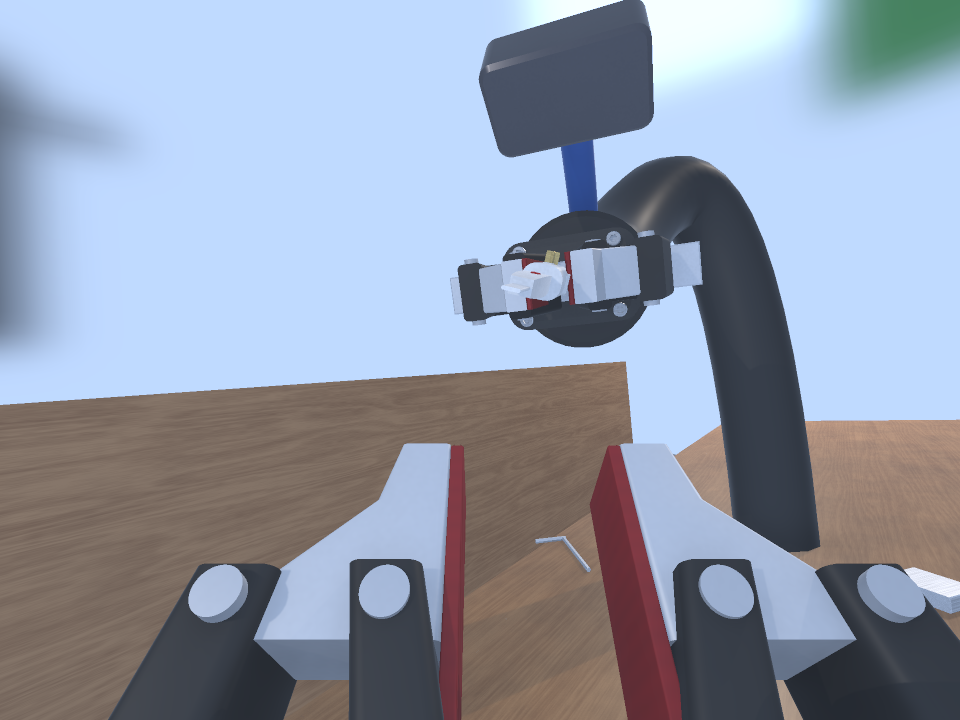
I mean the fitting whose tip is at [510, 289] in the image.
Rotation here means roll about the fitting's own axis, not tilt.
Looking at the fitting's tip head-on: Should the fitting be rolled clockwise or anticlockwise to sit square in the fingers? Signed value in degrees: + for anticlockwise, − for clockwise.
20
